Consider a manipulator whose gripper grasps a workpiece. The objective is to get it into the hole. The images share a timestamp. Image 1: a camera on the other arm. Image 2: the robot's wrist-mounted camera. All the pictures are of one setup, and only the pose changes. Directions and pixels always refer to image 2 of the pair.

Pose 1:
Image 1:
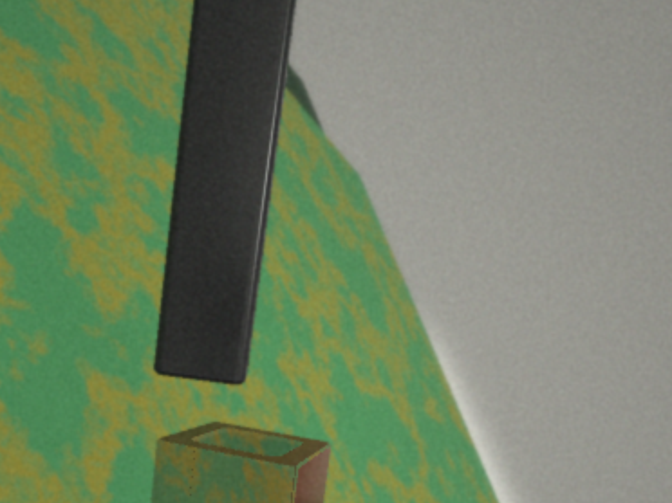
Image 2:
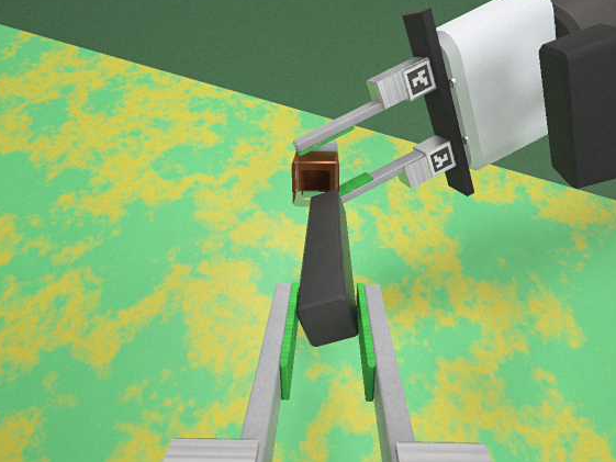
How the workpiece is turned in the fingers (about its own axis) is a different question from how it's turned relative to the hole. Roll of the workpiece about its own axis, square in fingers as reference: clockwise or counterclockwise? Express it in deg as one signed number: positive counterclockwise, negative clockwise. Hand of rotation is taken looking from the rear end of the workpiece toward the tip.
19
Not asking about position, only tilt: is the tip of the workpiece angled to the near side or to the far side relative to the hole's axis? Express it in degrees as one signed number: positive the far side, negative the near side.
1
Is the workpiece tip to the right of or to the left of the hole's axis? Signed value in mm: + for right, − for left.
6.9
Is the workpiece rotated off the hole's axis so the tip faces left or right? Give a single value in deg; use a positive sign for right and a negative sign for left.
0
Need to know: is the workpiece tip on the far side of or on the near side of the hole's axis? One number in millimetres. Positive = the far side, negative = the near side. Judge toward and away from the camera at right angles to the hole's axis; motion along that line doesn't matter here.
6.8
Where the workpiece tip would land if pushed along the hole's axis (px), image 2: [328, 197]
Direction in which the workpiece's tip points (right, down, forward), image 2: [0.02, -0.38, 0.93]

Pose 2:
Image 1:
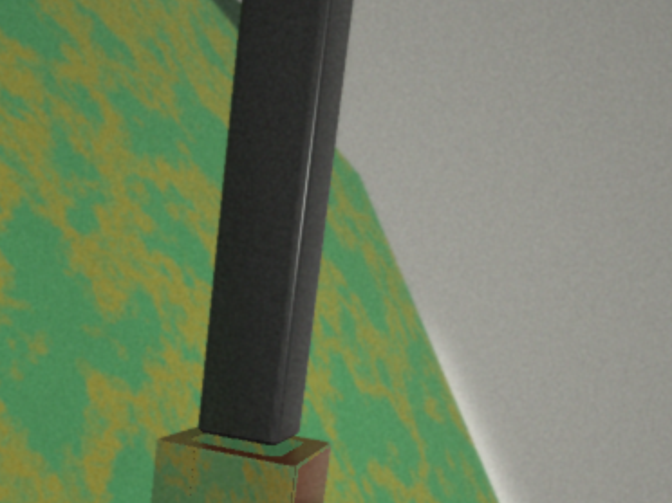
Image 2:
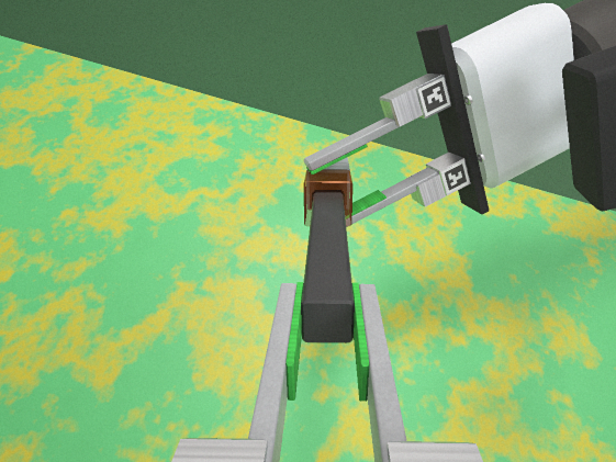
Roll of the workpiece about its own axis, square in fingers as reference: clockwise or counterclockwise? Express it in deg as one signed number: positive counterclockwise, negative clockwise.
0
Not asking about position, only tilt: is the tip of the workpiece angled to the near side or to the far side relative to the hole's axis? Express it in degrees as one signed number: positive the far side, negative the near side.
0
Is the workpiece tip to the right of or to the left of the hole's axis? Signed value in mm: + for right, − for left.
0.0
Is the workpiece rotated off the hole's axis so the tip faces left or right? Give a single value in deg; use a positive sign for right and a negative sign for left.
0
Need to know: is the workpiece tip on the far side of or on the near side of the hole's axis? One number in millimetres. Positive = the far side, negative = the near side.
0.0
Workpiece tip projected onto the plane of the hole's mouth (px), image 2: [328, 204]
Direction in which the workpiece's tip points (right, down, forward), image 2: [0.02, -0.38, 0.93]

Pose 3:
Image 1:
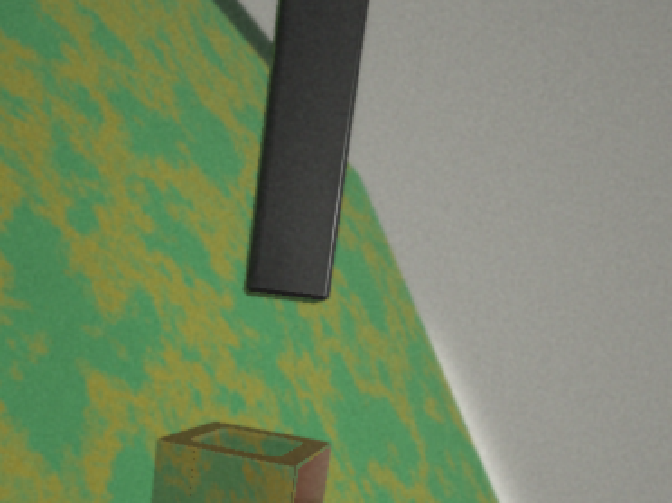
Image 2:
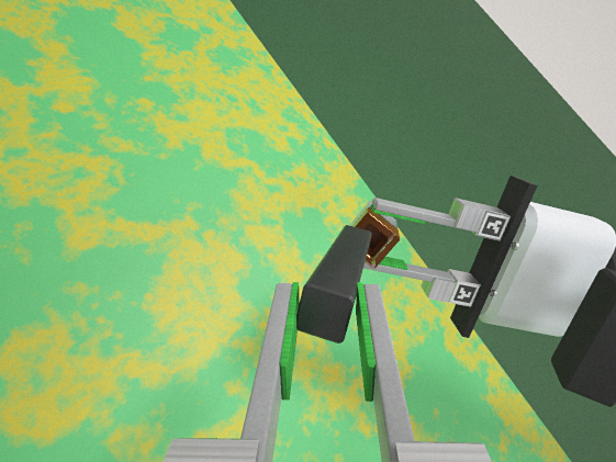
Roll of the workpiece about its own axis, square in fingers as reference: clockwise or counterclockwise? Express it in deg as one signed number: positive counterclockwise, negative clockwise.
-14
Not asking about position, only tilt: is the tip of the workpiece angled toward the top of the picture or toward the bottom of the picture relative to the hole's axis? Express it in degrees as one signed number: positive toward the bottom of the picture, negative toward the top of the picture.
1
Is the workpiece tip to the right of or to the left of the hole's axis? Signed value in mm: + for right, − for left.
-7.3
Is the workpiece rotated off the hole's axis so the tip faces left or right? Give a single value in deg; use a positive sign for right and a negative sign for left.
2
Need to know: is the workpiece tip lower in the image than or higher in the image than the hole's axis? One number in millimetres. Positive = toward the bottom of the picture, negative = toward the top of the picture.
-6.0
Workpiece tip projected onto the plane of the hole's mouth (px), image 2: [358, 230]
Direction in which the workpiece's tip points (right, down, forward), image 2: [0.19, -0.15, 0.97]

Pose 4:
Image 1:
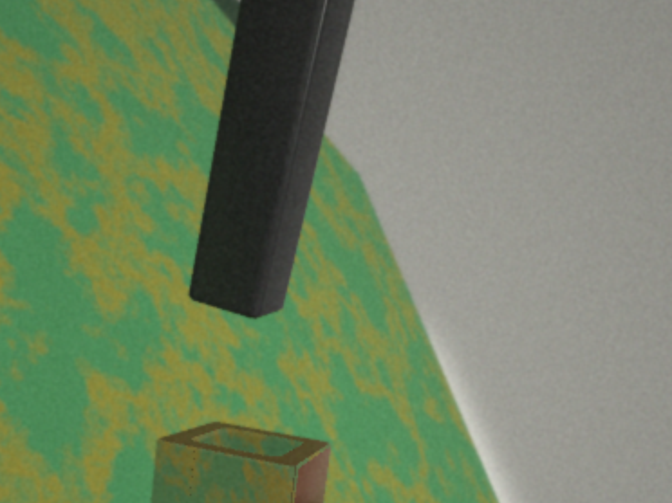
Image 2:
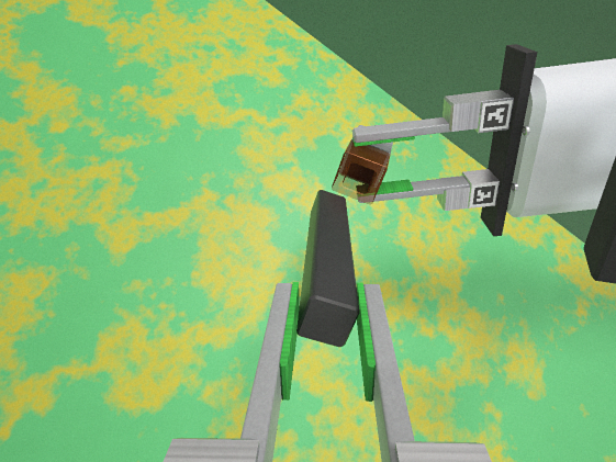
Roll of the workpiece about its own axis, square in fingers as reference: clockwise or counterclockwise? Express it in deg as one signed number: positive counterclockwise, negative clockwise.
-19
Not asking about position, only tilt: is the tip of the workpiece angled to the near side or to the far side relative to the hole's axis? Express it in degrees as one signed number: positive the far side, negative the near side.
10
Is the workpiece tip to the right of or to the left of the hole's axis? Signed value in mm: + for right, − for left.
-9.1
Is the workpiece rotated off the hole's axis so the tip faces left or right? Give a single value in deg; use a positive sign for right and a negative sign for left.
-9
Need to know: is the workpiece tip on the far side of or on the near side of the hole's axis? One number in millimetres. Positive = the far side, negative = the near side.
9.3
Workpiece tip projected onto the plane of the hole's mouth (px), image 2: [337, 186]
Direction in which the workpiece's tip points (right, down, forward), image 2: [0.02, -0.38, 0.93]
